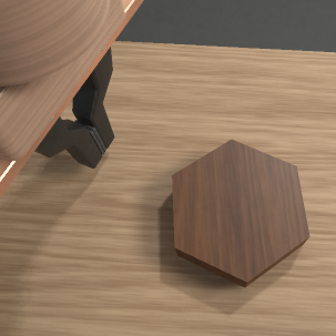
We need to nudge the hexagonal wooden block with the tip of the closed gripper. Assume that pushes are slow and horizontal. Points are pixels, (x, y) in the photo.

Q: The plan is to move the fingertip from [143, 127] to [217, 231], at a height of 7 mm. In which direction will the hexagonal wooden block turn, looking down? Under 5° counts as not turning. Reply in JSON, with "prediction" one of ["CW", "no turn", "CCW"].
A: {"prediction": "CCW"}
